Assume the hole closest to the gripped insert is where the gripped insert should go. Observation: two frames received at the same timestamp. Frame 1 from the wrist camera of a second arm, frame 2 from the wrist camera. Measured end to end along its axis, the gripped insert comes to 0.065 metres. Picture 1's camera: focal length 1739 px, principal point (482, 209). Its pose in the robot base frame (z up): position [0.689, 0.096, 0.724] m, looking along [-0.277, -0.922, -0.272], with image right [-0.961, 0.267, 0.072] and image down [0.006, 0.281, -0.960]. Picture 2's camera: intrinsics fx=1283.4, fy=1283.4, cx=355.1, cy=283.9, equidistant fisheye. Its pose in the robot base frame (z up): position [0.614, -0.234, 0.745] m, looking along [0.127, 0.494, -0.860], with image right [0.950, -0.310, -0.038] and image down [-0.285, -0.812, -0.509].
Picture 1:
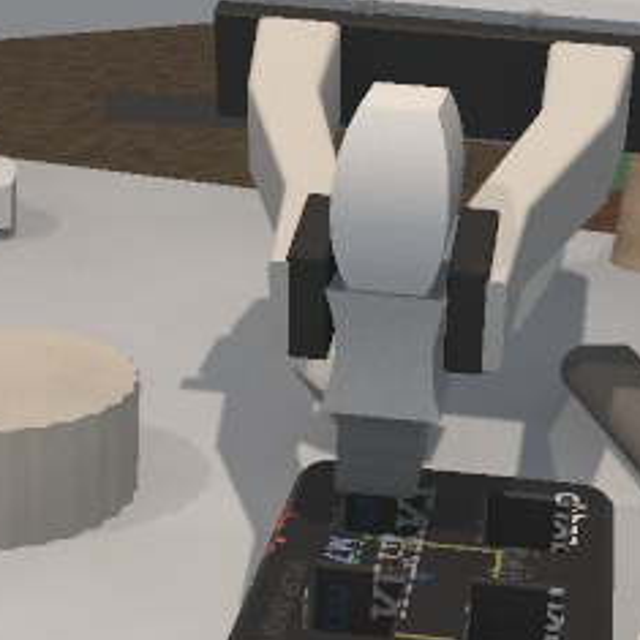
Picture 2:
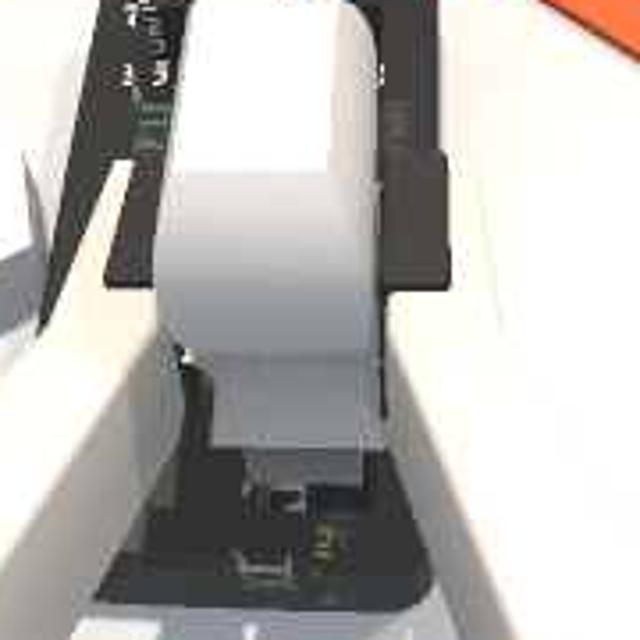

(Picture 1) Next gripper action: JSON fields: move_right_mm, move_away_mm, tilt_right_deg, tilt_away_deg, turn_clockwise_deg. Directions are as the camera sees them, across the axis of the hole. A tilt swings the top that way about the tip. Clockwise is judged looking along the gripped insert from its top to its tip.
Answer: {"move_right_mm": 0.0, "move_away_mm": 0.0, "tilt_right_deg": 0, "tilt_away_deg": 0, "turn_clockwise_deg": 0}

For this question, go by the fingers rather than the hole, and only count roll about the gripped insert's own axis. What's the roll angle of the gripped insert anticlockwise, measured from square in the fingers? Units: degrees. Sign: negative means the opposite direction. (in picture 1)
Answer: 0
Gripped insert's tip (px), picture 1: (382, 471)
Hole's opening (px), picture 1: (380, 505)
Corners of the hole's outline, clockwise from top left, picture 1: (347, 476), (428, 484), (415, 535), (329, 527)
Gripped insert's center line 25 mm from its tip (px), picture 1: (390, 332)
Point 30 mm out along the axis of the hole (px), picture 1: (390, 338)
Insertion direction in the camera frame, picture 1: [-0.07, 0.96, 0.27]
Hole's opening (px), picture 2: (314, 435)
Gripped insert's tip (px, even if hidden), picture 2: (311, 415)
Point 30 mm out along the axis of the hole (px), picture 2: (296, 322)
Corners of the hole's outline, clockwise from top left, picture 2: (264, 365), (371, 366), (367, 509), (254, 506)
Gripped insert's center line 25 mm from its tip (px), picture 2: (295, 317)
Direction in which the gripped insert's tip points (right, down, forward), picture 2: [0.04, 0.51, 0.86]
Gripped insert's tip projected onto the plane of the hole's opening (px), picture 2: (314, 435)
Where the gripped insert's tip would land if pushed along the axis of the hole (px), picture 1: (380, 505)
